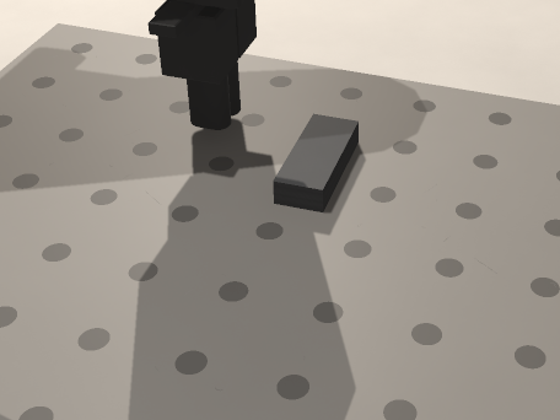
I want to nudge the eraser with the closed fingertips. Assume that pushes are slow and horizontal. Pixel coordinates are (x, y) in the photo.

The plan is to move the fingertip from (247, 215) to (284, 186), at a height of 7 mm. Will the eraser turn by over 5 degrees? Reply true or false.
false
